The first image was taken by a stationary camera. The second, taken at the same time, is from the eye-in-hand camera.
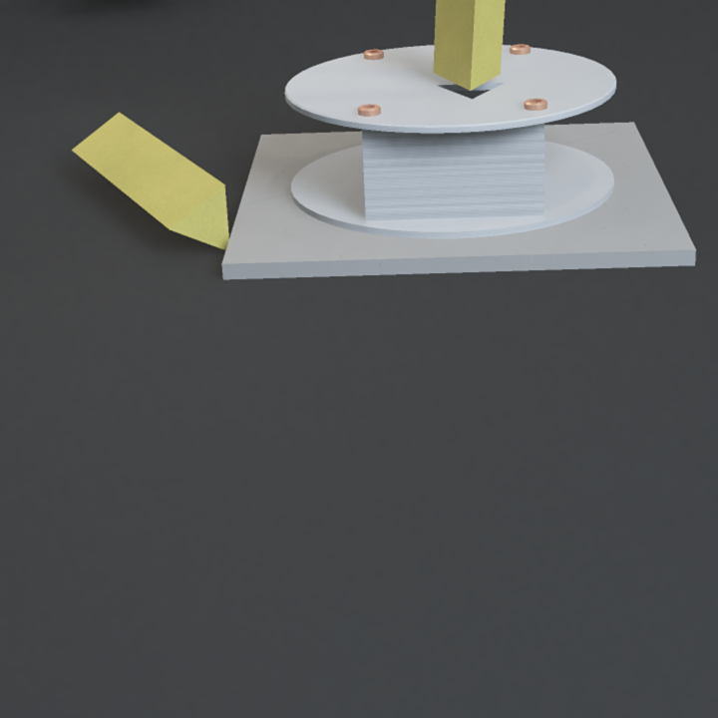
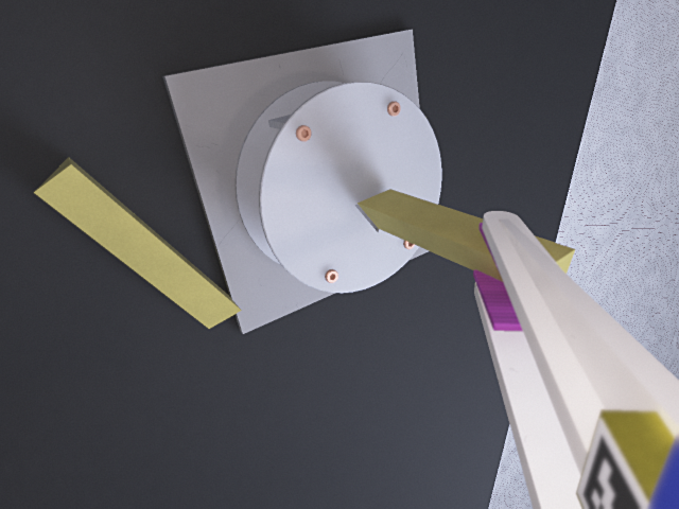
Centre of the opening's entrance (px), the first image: [470, 88]
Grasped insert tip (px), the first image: [467, 79]
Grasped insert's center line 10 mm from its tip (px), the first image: [469, 42]
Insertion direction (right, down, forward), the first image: [0.04, 0.91, 0.40]
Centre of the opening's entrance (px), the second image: [374, 210]
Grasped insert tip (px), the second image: [375, 207]
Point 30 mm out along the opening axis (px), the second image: [417, 227]
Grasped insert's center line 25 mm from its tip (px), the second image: [414, 222]
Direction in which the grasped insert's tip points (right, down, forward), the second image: [-0.58, -0.30, 0.76]
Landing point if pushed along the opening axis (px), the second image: [372, 206]
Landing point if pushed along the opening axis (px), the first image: [468, 86]
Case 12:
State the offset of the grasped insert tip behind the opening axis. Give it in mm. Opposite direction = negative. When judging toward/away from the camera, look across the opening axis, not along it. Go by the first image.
2.2
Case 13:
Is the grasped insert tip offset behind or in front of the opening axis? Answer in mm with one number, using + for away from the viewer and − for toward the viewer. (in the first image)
2.2
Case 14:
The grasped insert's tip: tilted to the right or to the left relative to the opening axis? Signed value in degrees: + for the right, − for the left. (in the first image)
-4
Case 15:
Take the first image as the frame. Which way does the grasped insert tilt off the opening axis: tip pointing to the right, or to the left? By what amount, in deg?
Left, 4°
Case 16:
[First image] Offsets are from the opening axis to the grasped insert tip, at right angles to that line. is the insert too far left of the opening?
yes
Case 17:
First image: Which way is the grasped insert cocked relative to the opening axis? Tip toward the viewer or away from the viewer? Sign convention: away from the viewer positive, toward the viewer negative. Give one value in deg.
2
